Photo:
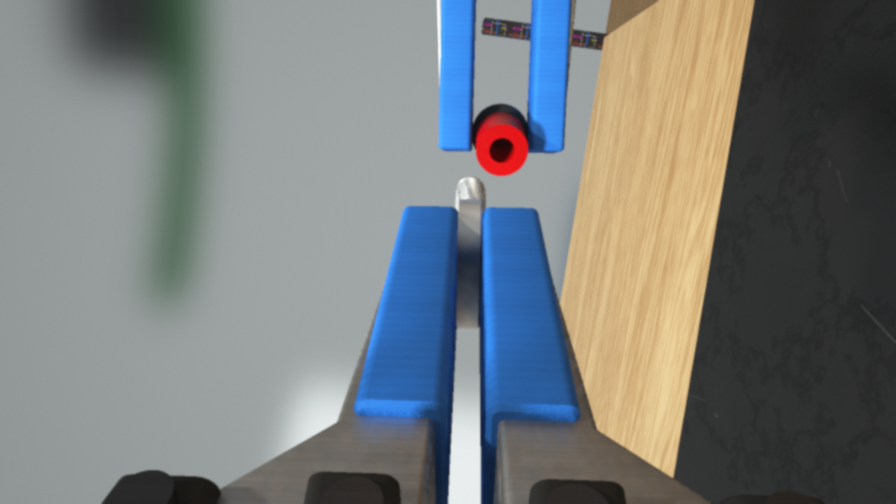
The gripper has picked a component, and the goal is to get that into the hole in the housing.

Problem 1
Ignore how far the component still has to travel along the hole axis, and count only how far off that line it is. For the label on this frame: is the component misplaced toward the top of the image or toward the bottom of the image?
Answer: Bottom
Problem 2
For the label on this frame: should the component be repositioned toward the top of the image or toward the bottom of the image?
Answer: Top
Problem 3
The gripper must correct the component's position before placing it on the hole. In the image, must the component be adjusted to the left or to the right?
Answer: To the right
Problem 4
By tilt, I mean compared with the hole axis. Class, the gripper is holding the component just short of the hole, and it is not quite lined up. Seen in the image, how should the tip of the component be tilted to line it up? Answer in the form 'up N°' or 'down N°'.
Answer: down 7°
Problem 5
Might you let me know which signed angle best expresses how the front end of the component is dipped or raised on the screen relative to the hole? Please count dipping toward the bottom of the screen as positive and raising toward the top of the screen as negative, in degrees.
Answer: -7°
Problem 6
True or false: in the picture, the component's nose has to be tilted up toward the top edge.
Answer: False
